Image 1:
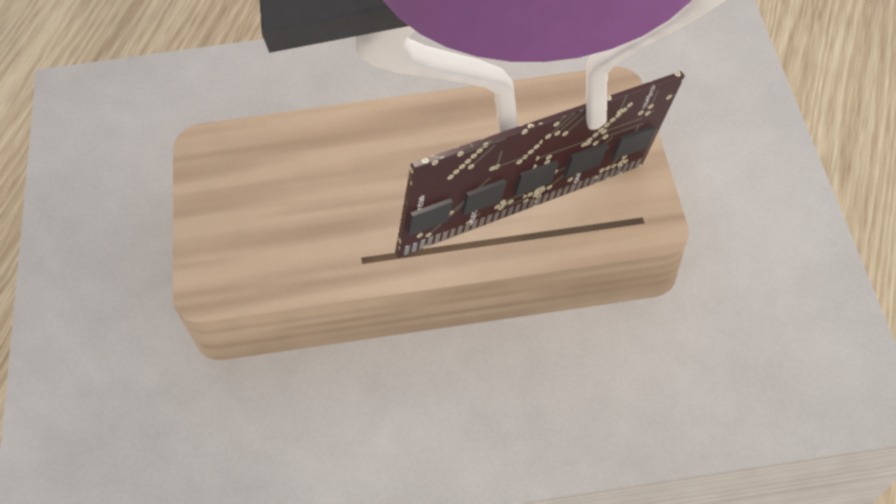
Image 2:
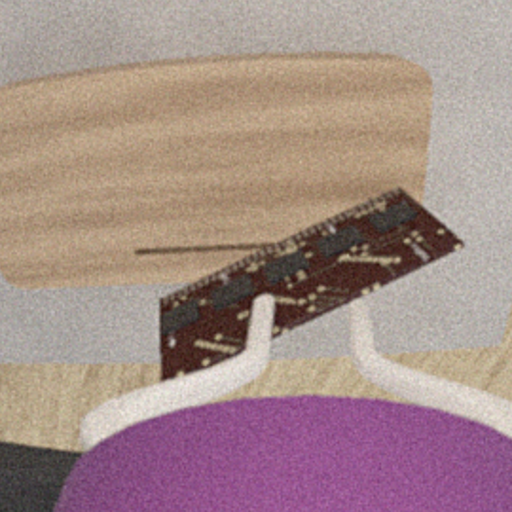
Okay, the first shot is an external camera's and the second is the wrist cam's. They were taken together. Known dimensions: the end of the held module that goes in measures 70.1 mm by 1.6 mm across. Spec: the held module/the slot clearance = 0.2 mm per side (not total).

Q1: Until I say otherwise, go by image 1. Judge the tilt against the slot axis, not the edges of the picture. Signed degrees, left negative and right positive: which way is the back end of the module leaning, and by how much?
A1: +11°
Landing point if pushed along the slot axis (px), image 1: (523, 223)
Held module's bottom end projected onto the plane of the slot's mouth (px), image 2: (278, 231)
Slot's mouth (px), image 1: (503, 240)
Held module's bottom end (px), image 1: (524, 207)
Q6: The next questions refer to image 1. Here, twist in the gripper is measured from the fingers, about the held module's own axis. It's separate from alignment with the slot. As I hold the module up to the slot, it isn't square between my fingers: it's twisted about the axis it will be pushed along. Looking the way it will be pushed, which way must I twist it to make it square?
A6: Clockwise
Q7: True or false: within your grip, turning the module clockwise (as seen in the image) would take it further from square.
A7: False
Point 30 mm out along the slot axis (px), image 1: (503, 168)
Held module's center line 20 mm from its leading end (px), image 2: (297, 282)
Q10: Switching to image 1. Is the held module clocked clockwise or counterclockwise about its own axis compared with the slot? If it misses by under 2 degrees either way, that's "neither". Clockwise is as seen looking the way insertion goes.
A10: Counterclockwise
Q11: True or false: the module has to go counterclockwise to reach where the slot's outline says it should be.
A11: False.
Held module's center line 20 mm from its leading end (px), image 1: (542, 156)
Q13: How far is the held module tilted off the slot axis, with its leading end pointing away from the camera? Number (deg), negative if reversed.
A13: -2
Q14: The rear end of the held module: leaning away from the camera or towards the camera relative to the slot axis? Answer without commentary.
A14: Away
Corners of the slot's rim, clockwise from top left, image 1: (365, 256), (638, 217), (640, 224), (366, 263)
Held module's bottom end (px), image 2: (279, 243)
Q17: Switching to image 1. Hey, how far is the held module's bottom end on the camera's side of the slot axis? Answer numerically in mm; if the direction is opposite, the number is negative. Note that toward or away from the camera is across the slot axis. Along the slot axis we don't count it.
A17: -5.2
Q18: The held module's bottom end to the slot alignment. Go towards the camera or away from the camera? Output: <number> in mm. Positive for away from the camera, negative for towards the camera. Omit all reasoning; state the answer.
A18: -5.2
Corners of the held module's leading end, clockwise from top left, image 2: (163, 296), (394, 187), (395, 192), (166, 300)
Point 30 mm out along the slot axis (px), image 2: (255, 308)
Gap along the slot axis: 6.9 mm
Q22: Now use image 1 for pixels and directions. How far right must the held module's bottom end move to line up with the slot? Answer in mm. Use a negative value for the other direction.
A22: -5.0
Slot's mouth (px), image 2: (258, 246)
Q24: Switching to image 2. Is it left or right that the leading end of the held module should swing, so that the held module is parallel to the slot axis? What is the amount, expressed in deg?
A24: 11 degrees right
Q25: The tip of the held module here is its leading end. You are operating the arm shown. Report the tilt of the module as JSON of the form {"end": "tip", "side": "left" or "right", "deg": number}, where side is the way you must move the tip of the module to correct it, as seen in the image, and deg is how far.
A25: {"end": "tip", "side": "right", "deg": 11}
